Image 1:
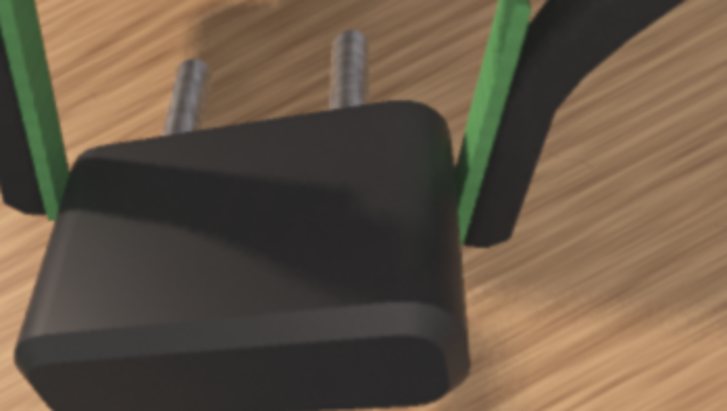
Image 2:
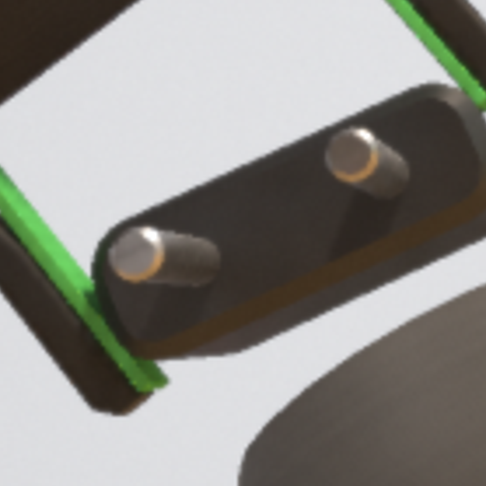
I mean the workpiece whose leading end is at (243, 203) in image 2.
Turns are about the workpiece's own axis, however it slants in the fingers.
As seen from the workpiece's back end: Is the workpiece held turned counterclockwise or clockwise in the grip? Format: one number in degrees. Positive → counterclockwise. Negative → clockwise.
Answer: 16

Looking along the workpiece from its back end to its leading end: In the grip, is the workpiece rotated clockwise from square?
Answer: no

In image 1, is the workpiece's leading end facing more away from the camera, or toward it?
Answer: away

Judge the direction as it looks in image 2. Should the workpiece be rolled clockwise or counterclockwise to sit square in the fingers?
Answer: counterclockwise
